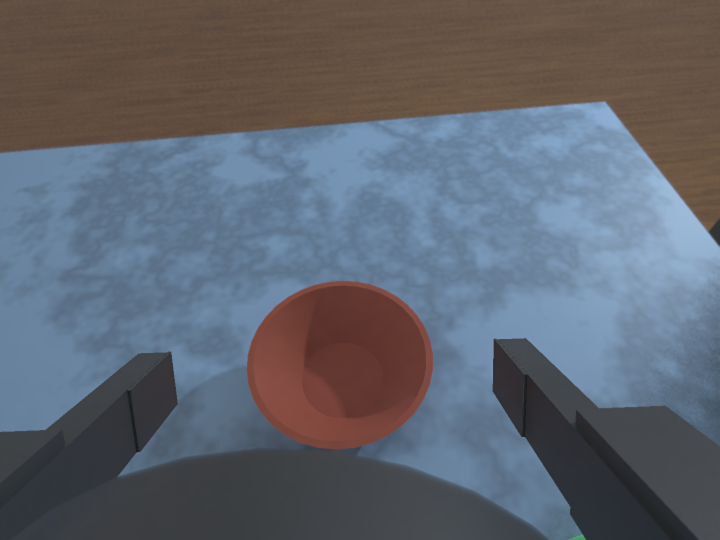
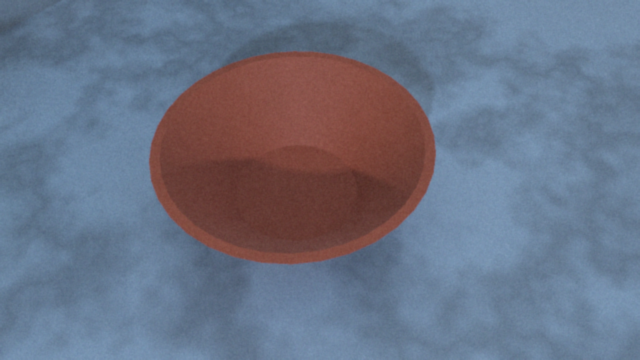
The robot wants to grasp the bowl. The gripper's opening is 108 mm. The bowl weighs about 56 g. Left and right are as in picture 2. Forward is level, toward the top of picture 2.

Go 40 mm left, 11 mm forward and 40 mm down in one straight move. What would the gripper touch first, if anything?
Nothing
